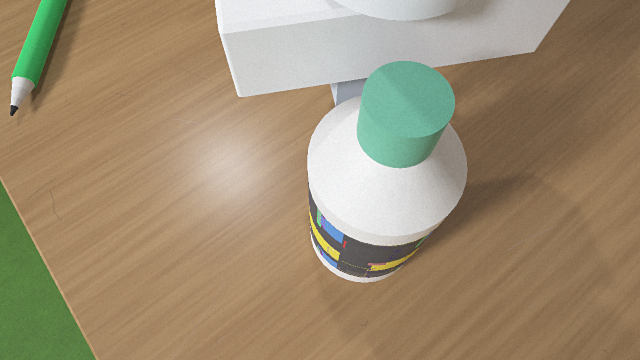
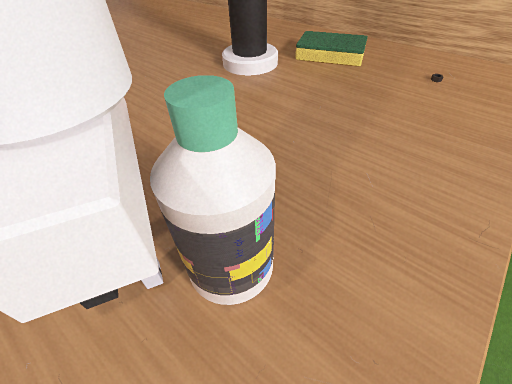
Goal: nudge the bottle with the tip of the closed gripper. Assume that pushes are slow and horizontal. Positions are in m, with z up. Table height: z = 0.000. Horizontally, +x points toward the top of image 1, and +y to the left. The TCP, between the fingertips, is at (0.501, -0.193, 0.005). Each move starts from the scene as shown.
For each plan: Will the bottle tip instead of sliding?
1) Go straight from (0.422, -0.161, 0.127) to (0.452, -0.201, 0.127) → Yes.
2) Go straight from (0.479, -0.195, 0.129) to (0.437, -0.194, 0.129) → Yes.
